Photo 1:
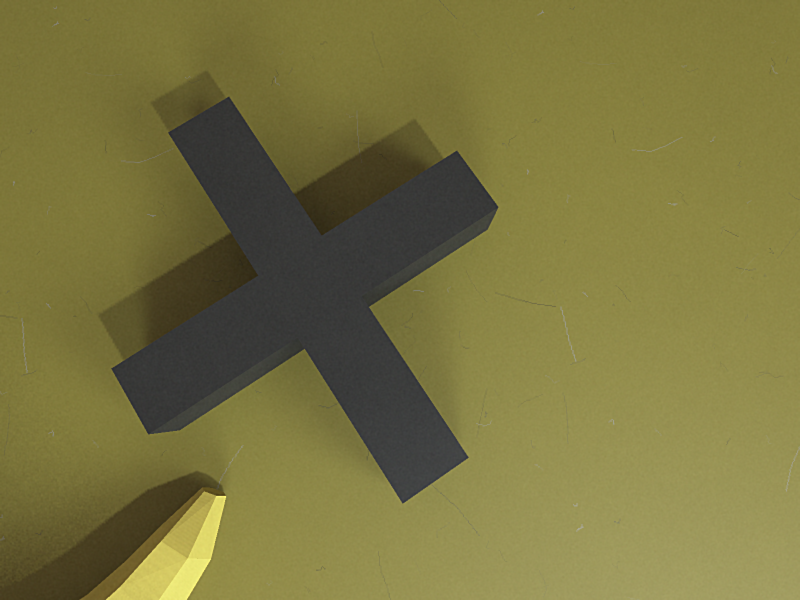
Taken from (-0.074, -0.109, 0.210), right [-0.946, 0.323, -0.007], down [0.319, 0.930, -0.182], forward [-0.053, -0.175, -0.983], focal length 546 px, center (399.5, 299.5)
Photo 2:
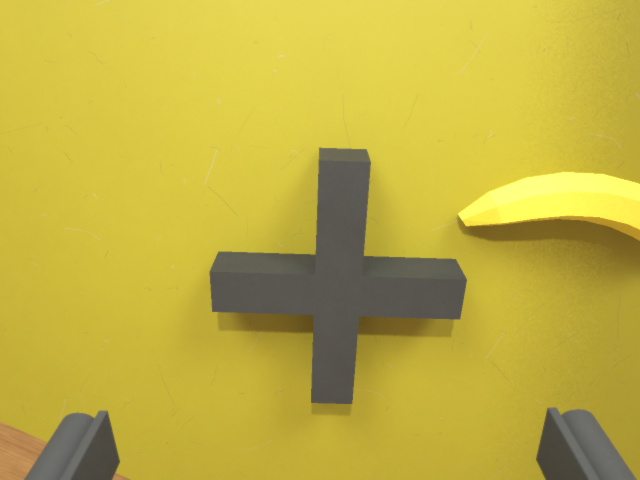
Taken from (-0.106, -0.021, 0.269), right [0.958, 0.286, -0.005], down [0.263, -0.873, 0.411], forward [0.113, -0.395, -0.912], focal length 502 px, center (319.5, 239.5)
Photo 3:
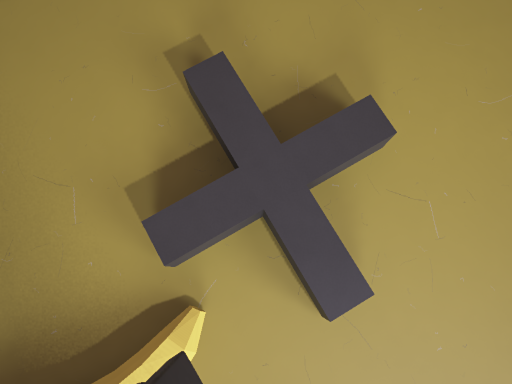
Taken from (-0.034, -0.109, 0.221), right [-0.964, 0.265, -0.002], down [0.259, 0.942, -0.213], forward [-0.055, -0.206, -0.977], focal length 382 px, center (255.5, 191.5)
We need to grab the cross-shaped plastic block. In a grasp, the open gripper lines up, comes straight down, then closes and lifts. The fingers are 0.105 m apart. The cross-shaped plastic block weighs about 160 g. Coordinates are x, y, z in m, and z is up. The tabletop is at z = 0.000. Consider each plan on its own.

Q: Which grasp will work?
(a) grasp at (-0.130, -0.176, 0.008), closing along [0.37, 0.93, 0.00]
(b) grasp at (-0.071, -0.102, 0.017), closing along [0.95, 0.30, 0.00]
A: (b)

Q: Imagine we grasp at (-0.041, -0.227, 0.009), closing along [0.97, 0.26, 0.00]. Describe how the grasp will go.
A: It's held firmly, and lifts cleanly.

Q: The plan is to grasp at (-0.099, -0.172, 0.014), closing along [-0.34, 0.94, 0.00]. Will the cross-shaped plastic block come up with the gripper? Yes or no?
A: Yes

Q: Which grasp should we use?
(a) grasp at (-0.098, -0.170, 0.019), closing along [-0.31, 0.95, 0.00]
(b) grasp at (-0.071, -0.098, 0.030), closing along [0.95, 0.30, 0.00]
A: (a)

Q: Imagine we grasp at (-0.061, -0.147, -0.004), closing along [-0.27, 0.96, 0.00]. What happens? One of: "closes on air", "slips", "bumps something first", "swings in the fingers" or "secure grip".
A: bumps something first

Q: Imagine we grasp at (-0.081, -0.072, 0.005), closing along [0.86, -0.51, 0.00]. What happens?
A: It slips out as the fingers close.

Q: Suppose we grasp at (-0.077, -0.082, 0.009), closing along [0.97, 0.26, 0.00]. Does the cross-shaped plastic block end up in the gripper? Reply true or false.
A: true

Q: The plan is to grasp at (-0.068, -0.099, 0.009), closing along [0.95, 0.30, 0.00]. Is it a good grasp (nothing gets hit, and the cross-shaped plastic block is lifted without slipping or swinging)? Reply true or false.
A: true
